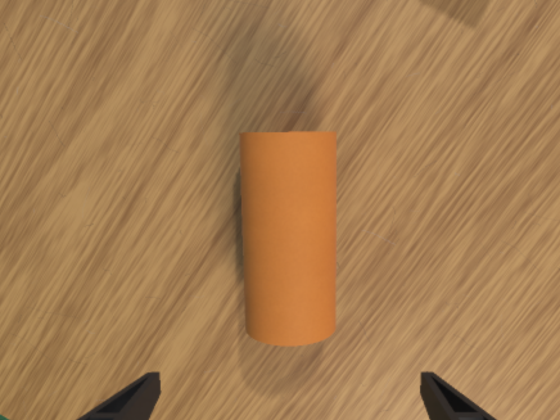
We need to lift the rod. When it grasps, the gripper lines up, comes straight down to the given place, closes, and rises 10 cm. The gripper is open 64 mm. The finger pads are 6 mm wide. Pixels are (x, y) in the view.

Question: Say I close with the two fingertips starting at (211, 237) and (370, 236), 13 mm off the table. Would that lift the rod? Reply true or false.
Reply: true
